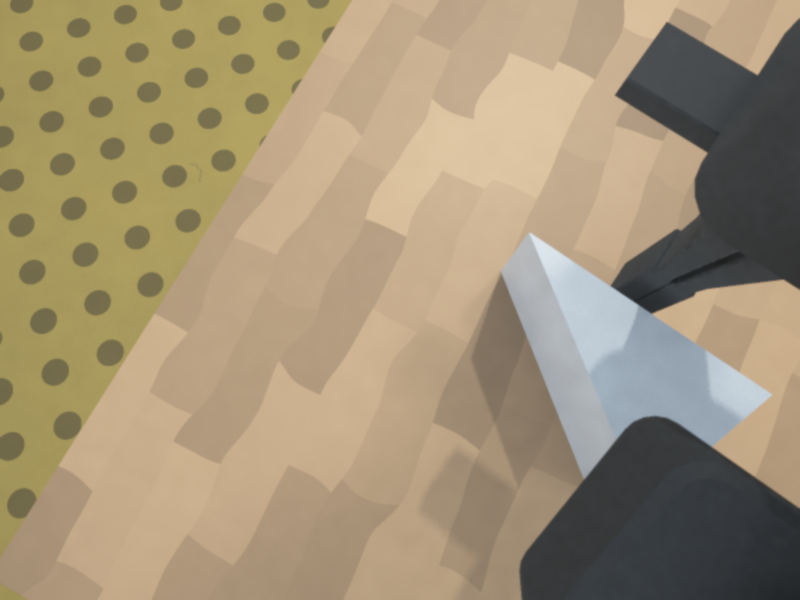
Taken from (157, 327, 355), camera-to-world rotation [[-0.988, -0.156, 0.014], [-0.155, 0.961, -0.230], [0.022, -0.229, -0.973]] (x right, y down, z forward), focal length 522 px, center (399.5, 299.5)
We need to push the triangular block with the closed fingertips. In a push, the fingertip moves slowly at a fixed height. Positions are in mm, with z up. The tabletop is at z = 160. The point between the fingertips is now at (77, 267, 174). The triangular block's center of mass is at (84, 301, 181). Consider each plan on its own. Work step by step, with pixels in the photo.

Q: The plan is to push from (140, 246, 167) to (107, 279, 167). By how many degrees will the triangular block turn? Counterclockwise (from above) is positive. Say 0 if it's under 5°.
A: Center of mass: (615, 378)
Path: (465, 217) to (542, 313)
The line of the push goes through the center of mass.
That leaves almost no lever to turn it.
Answer: 0

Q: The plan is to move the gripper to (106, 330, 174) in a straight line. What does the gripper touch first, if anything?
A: Path of the gripper's tip: (631, 290) to (536, 456)
Height above the table: 14 mm to 14 mm
After 9 mm, a finger hits the triangular block at (642, 309).
Answer: The triangular block

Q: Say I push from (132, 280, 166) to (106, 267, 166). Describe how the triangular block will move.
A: Center of mass: (615, 378)
Path: (474, 306) to (546, 282)
Looking along the push, its line passes 40 mm left of the center of mass.
Pushing on the left turns it clockwise.
Answer: It slides, and turns clockwise by about 25° (seen from above).

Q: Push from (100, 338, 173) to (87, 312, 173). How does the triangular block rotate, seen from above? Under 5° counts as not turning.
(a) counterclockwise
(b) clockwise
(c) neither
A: Center of mass: (615, 378)
Path: (550, 484) to (594, 412)
Looking along the push, its line passes 3 mm right of the center of mass.
The fingertip meets that side 35° from head-on, so it slides along it, and the force ends up right of the center of mass.
That turns it counterclockwise.
Answer: a

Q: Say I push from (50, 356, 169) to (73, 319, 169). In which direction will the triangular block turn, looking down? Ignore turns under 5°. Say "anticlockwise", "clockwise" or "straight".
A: Center of mass: (615, 378)
Path: (693, 562) to (630, 438)
The line of the push goes through the center of mass.
That leaves almost no lever to turn it.
Answer: straight
